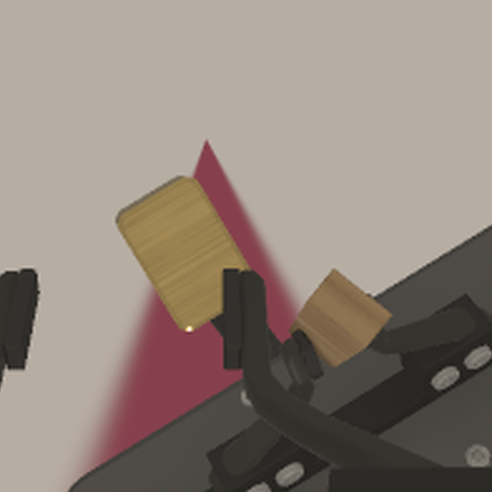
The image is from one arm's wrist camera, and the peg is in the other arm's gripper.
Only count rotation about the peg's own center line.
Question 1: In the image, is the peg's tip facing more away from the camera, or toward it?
toward

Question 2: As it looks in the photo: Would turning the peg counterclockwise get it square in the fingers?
no

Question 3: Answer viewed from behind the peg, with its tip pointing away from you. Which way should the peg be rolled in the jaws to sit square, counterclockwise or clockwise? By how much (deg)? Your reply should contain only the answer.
19 degrees counterclockwise
